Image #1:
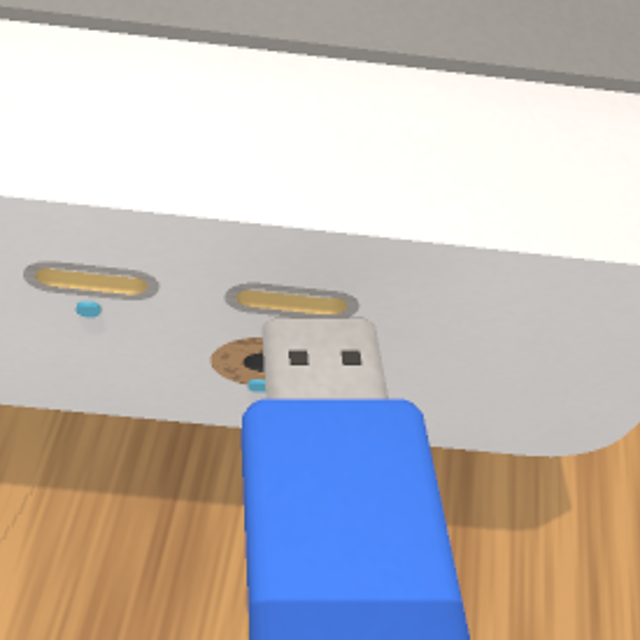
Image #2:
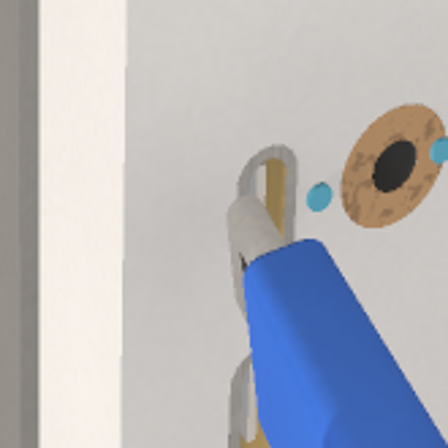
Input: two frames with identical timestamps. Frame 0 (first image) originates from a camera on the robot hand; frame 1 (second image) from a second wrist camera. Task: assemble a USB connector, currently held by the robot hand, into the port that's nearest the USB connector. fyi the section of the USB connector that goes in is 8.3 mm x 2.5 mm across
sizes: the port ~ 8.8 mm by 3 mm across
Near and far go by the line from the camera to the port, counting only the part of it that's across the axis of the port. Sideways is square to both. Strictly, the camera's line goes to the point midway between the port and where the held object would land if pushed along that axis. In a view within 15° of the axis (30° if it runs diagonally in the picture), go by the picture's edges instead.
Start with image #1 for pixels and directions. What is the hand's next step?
Tilt the USB connector's rear end 4° to the left and 9° further from the camera, pivoting on its leading end. Turn it 7° clockwise, as seen from its rear end. Move the USB connector 2 mm to the left and 3 mm further from the camera. Then push it straight in.
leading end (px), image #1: [318, 326]
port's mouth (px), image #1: [291, 301]
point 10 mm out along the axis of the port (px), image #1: [296, 438]
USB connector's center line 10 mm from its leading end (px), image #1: [335, 465]
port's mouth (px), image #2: [266, 215]
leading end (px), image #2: [247, 249]
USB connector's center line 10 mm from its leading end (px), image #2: [309, 367]
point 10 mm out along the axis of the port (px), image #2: [348, 315]
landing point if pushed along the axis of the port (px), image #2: [222, 216]
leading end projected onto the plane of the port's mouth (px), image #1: [316, 282]
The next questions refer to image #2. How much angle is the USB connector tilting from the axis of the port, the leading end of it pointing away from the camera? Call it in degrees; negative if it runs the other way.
+6
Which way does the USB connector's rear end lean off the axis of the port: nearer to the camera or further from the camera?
nearer
